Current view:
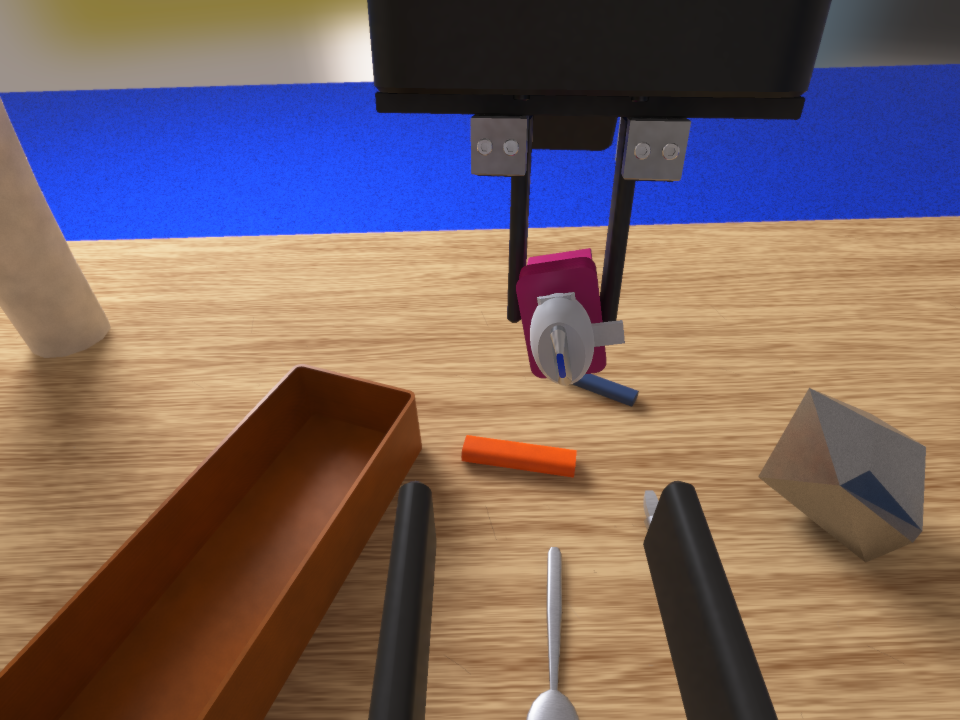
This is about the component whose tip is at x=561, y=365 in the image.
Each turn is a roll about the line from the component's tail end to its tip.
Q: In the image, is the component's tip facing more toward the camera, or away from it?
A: Toward

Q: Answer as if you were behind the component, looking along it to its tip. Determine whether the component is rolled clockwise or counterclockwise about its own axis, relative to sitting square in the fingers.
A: Clockwise

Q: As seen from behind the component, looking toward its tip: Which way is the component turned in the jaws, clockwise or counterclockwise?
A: Clockwise

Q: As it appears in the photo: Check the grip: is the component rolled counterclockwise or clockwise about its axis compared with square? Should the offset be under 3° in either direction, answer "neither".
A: Counterclockwise
